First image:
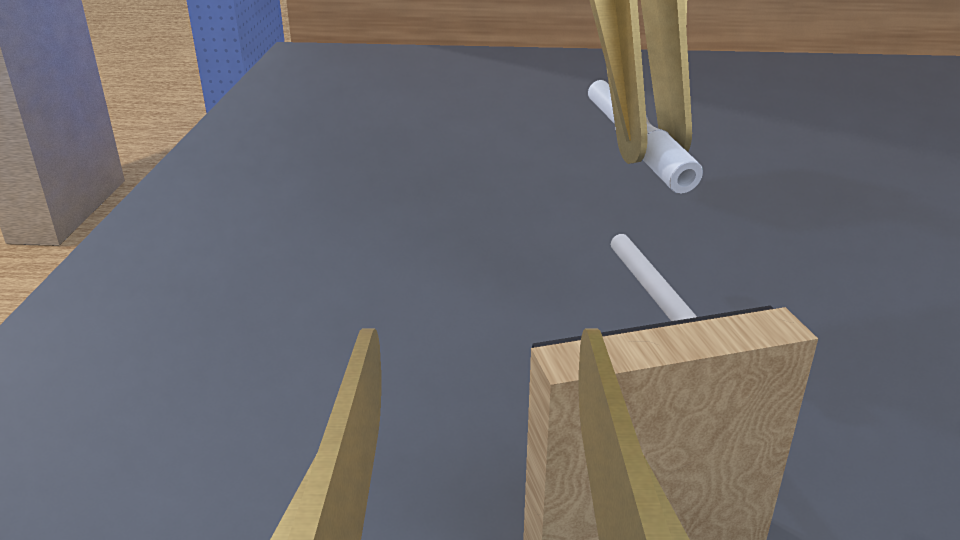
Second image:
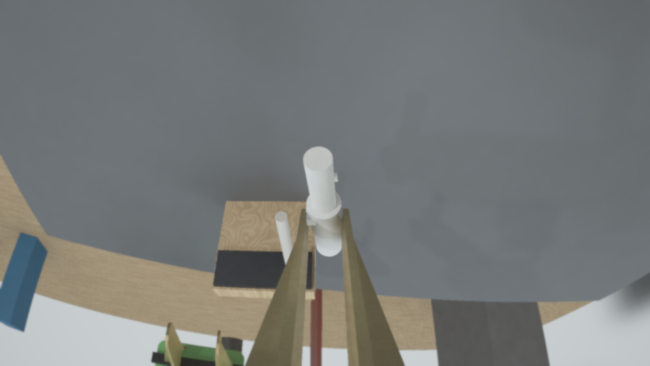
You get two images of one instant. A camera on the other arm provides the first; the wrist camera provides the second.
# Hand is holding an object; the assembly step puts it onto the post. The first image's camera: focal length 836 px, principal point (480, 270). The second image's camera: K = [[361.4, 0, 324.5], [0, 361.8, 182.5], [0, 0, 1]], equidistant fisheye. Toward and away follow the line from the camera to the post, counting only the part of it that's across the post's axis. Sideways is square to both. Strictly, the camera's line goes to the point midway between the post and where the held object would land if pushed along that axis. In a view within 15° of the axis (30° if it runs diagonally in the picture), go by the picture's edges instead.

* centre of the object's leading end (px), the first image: (686, 177)
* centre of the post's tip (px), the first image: (619, 242)
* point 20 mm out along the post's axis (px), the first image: (597, 216)
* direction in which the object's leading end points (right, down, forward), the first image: [0.31, 0.58, -0.75]
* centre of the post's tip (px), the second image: (281, 216)
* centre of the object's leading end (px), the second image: (329, 244)
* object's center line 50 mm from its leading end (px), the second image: (322, 193)
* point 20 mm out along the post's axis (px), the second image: (276, 194)
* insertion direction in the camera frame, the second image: [0.00, 0.60, 0.80]
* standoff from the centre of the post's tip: 5.2 mm
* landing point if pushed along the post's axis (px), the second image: (329, 249)
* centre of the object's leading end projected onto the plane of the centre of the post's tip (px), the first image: (693, 184)

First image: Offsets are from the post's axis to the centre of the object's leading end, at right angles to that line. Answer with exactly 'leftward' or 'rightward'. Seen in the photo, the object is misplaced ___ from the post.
rightward

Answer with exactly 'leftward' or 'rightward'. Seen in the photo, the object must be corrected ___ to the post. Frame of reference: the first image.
leftward

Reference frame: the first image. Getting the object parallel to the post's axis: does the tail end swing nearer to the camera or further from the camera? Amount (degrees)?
further, 7 degrees

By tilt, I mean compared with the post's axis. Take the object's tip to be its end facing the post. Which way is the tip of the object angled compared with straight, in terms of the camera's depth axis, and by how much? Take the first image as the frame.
Away from the camera, 7°

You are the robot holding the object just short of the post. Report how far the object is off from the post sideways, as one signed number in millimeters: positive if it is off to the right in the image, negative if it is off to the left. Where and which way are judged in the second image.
+22.8 mm

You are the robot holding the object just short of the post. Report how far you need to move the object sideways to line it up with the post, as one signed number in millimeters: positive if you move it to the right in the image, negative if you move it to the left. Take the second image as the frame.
-22.8 mm

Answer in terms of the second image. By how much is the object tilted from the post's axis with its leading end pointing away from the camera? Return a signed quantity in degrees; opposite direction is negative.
6

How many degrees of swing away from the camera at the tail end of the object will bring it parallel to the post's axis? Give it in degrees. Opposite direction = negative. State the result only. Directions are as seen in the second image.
6
